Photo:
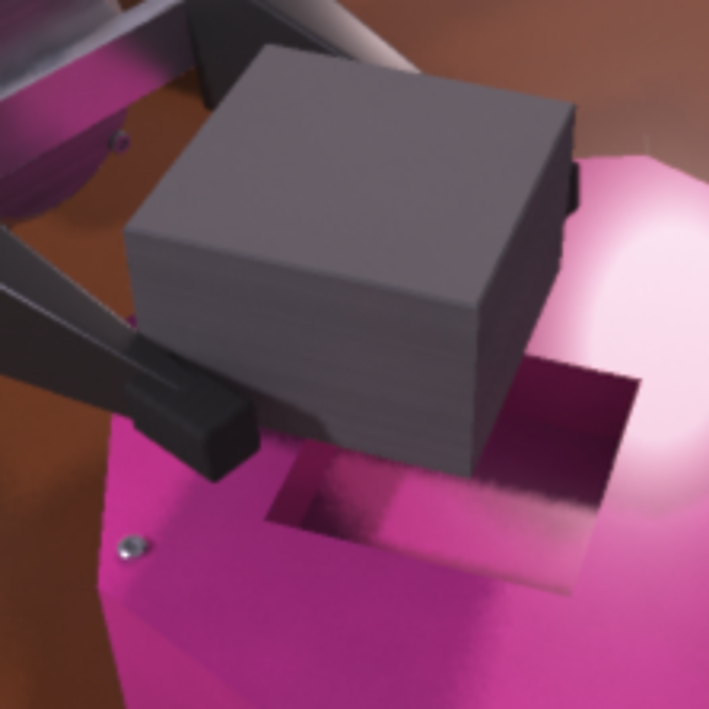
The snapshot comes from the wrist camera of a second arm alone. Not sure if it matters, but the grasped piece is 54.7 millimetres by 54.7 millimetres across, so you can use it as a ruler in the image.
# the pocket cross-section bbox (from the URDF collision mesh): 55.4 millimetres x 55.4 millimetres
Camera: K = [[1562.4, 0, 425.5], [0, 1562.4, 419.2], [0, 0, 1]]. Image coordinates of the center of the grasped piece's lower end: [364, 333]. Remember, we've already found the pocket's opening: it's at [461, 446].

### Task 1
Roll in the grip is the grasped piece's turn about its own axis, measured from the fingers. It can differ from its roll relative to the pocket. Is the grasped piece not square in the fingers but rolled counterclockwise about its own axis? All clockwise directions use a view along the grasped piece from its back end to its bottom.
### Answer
yes

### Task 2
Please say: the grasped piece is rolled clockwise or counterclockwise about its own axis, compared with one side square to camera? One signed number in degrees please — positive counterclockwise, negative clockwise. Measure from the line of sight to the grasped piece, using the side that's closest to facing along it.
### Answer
-21

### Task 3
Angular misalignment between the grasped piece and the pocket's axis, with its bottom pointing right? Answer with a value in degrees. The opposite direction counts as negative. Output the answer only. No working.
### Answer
-1

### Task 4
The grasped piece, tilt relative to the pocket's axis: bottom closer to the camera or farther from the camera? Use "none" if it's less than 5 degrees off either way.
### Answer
none
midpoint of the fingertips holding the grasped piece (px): [410, 312]
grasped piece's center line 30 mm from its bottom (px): [361, 189]
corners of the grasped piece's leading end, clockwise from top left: [278, 211], [556, 272], [467, 478], [152, 399]
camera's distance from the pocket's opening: 28.6 cm
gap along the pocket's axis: 27 mm
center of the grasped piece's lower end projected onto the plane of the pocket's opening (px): [368, 444]
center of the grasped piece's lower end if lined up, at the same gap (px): [463, 335]
